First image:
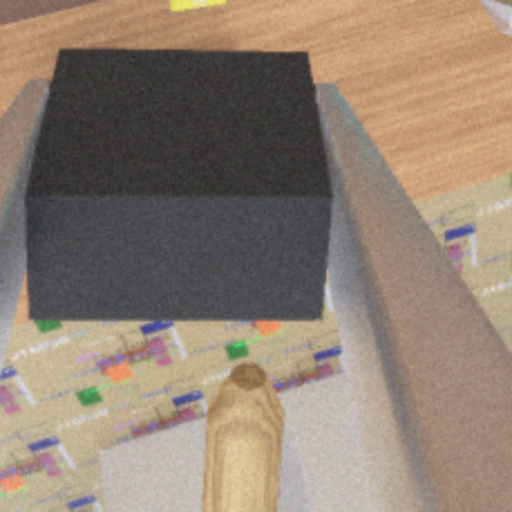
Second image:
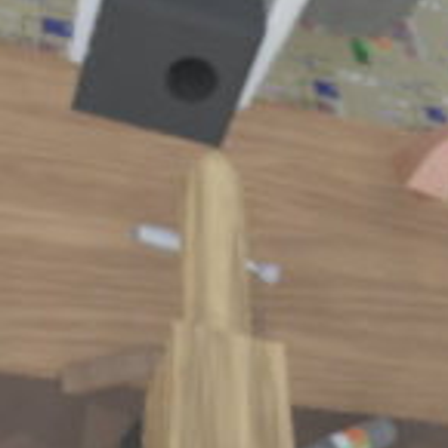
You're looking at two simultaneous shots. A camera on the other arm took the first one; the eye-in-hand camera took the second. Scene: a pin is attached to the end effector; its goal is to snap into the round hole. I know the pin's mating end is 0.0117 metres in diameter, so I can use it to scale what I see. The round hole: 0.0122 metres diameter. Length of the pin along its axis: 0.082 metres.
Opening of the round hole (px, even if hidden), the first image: (218, 247)
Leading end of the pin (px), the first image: (248, 376)
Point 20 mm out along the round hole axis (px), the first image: (213, 361)
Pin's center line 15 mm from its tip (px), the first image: (243, 454)
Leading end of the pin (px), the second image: (212, 162)
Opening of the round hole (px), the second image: (191, 80)
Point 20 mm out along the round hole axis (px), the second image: (189, 136)
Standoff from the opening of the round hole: 24.1 mm
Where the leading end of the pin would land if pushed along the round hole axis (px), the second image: (211, 91)
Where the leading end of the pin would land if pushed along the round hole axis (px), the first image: (256, 241)
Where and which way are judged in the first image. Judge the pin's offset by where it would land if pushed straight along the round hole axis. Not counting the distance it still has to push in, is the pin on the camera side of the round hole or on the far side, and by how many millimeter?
On the far side, 1.7 mm.
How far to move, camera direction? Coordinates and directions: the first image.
1.7 mm toward the camera.
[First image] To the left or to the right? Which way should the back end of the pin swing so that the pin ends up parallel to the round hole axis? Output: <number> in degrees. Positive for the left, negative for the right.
0
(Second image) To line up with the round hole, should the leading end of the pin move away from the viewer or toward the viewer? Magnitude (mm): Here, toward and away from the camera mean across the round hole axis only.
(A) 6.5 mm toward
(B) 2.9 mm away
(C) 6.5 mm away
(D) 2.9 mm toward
D
